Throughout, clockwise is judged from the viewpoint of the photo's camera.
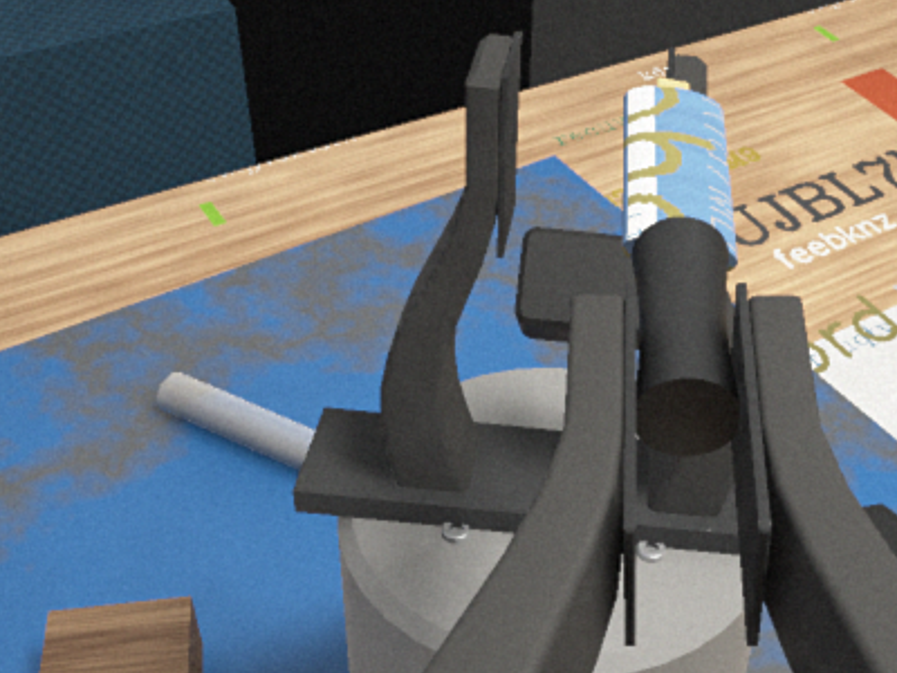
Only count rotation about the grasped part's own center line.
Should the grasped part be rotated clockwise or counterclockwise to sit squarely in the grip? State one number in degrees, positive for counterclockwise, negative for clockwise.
11
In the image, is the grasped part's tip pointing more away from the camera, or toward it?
Away
